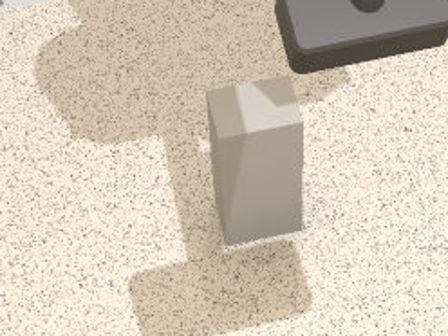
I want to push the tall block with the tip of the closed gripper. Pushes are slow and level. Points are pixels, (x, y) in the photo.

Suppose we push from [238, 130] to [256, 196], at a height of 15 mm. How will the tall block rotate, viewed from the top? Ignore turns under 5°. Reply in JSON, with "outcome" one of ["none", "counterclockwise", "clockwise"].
{"outcome": "none"}

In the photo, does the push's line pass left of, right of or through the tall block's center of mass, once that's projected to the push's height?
Through it

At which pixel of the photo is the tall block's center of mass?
[256, 163]

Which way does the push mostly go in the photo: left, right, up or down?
down
